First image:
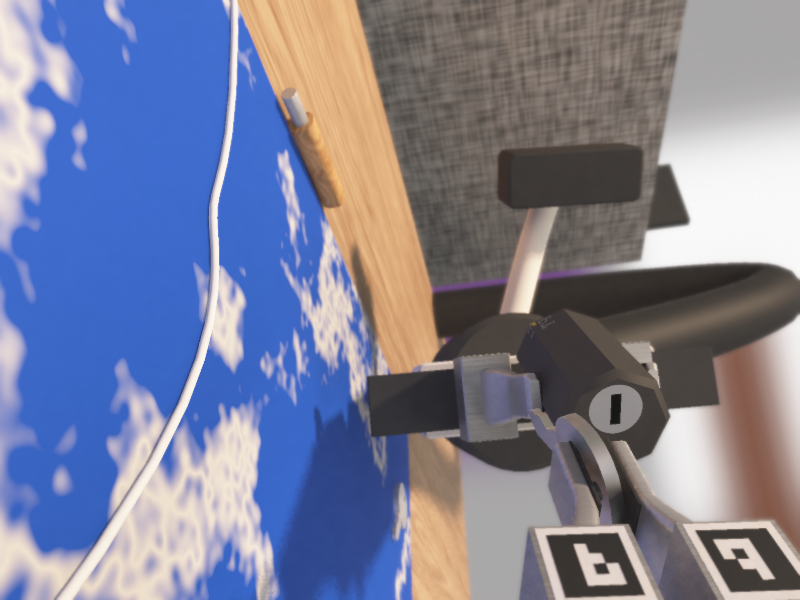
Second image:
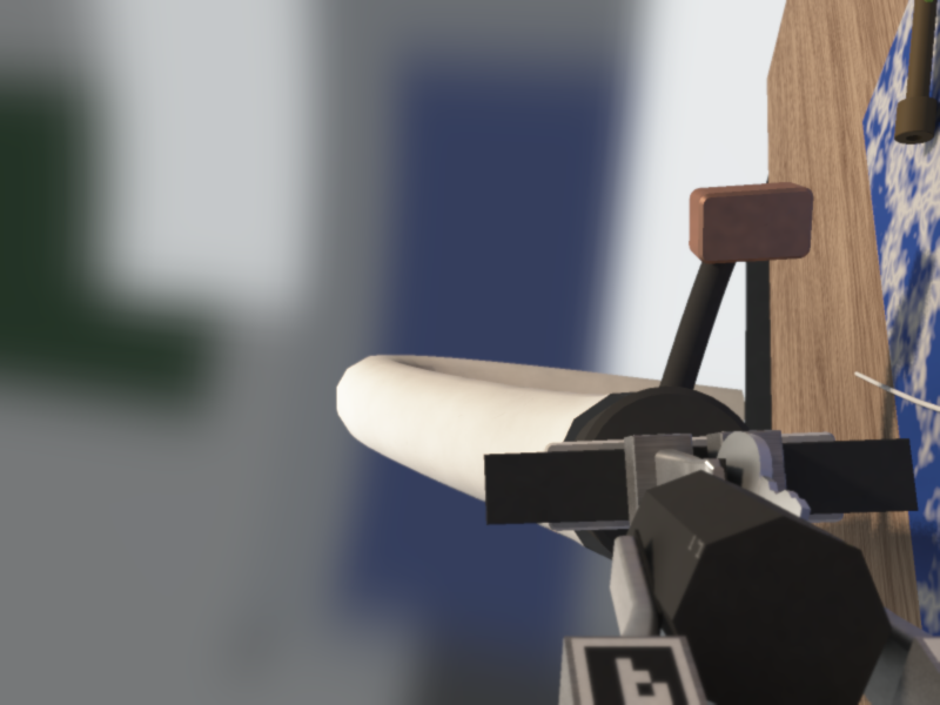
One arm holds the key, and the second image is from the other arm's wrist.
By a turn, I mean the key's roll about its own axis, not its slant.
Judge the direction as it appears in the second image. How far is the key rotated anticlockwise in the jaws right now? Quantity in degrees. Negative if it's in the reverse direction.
-14
